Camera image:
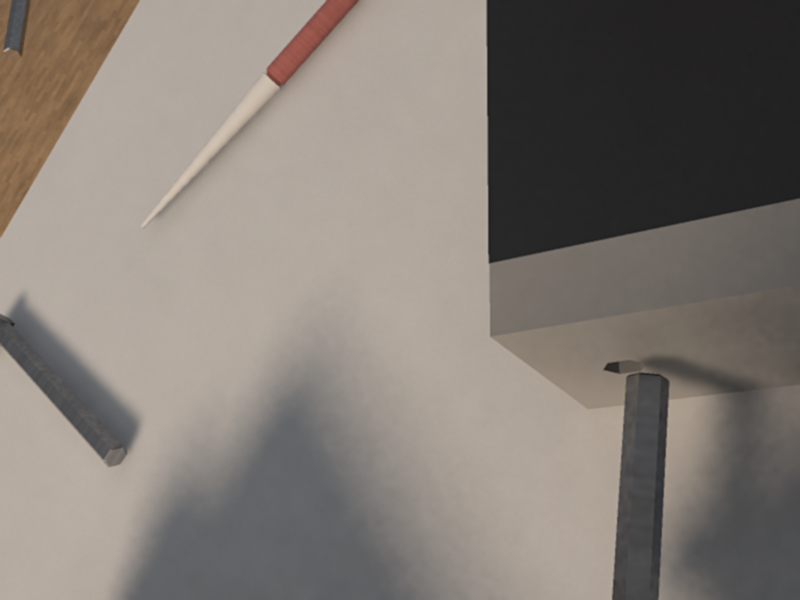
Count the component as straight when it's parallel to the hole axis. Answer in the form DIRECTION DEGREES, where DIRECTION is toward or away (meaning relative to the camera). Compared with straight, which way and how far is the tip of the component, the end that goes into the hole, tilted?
toward 5
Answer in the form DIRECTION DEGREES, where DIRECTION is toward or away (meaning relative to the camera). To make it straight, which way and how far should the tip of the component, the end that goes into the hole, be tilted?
away 5
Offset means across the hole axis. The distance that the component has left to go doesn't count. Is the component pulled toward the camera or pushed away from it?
pulled
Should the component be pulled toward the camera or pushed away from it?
pushed
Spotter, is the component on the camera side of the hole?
Yes
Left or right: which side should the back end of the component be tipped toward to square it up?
Right
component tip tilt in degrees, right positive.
7
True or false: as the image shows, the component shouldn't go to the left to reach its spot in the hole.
False
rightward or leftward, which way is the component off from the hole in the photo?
rightward
